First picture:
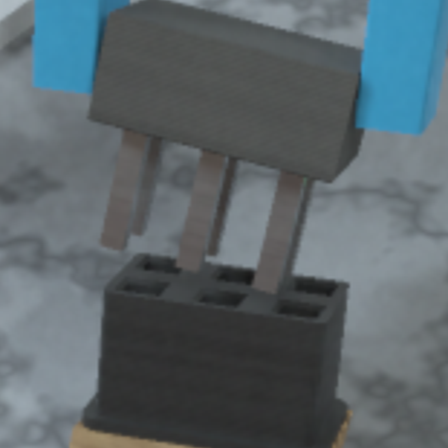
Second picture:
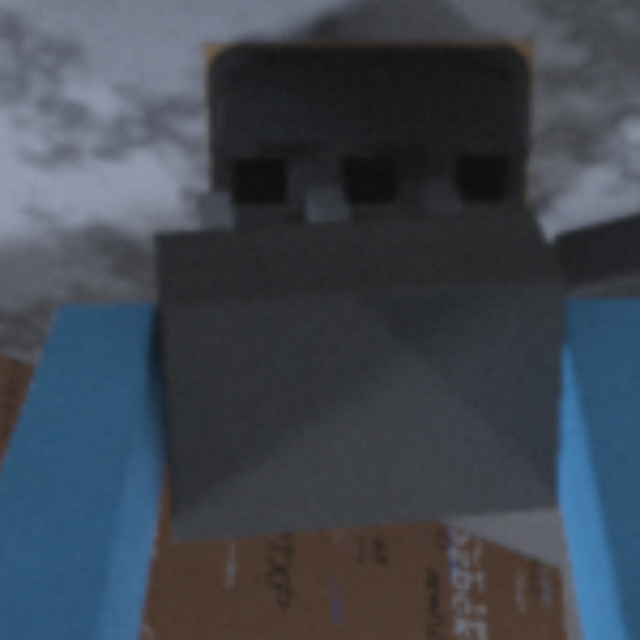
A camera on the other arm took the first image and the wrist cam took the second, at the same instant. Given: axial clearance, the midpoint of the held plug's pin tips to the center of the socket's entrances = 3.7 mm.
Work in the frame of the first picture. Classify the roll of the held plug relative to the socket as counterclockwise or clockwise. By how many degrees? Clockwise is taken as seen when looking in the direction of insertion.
0 degrees

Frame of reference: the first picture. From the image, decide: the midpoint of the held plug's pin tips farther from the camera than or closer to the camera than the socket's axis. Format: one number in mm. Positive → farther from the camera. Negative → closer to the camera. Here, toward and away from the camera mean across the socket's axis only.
0.7

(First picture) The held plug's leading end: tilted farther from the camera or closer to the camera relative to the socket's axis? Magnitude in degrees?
closer, 2 degrees

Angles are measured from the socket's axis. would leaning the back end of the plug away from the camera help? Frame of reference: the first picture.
no

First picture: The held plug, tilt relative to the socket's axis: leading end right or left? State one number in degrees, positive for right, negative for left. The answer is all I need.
-8

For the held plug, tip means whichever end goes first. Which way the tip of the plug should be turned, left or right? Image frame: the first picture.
It should be turned to the right.
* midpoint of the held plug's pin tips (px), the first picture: [197, 259]
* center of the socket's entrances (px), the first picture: [228, 286]
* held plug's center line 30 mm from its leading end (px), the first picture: [243, 63]
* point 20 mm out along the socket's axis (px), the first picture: [240, 157]
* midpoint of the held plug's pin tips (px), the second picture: [325, 250]
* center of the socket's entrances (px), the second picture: [371, 231]
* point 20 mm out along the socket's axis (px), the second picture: [373, 328]
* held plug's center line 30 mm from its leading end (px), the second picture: [361, 388]
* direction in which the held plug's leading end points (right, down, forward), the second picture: [-0.15, -0.38, 0.91]
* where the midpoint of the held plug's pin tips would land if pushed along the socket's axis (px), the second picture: [325, 234]
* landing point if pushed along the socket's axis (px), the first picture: [195, 282]

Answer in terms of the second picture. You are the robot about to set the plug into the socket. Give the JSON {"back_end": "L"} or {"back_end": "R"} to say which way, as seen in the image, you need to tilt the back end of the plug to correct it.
{"back_end": "L"}

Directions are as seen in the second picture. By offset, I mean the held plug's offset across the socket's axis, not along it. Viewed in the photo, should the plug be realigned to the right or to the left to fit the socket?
Right

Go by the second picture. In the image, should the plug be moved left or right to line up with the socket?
Right
